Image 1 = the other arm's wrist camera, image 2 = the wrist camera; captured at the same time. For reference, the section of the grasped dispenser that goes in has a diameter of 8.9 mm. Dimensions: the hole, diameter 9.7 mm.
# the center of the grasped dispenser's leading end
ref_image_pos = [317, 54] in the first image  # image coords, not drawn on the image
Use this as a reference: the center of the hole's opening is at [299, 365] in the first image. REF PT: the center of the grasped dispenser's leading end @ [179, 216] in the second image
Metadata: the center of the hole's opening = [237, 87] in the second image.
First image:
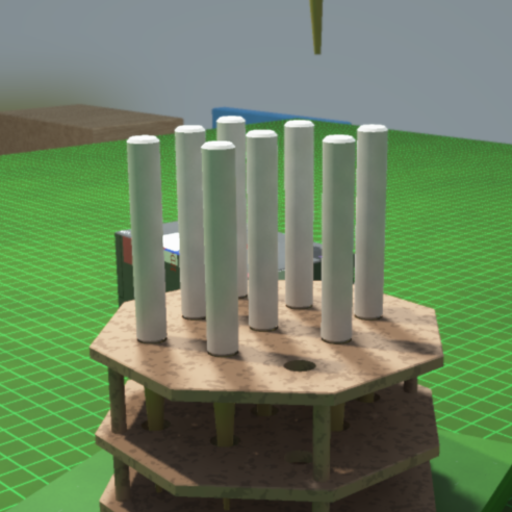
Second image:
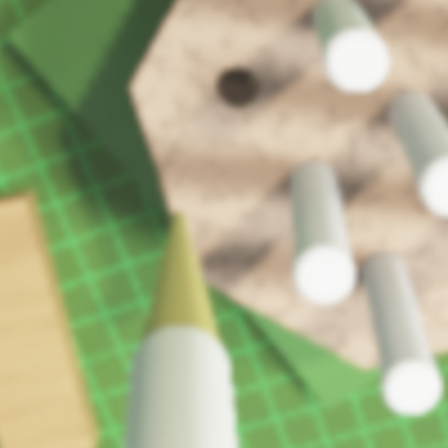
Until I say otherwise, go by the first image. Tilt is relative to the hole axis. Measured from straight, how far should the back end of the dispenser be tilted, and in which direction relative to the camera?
3.8°, toward the camera

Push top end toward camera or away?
toward
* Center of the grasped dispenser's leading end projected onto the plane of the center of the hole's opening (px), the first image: [315, 370]
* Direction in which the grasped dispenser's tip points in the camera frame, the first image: [0.04, 0.97, 0.23]

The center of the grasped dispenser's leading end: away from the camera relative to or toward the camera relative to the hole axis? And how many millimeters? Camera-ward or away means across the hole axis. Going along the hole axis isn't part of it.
Toward, 4 mm

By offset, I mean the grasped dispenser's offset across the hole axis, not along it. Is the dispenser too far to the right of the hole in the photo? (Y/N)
Y
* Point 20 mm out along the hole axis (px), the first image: [299, 301]
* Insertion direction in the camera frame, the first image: [0.01, 0.95, 0.30]
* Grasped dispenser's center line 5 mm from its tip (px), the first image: [317, 35]
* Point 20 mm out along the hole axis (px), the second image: [234, 105]
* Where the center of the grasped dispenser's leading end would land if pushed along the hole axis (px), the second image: [210, 98]
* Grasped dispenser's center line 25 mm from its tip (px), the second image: [179, 272]
